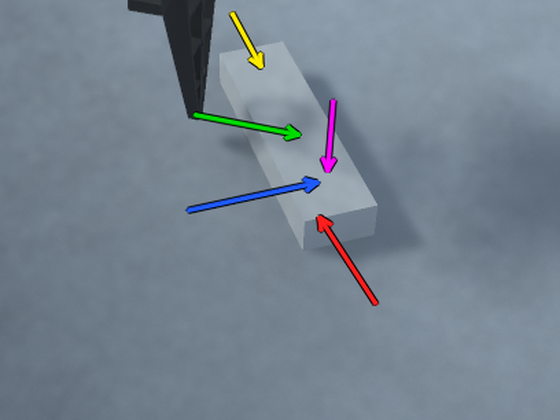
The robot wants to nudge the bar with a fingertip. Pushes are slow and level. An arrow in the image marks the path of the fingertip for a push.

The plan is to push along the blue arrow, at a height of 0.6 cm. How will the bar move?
It slides, and turns counterclockwise by about 20° (seen from above).

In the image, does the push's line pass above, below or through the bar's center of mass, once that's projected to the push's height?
Below it

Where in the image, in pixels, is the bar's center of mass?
[292, 138]

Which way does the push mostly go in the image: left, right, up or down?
right

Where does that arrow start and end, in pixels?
From [188, 210] to [316, 182]
